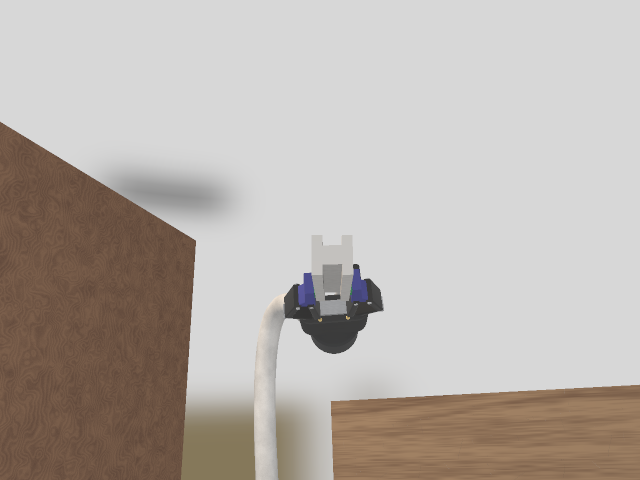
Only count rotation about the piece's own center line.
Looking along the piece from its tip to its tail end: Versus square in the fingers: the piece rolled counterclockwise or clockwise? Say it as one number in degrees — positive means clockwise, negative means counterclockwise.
4
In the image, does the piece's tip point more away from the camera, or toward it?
toward
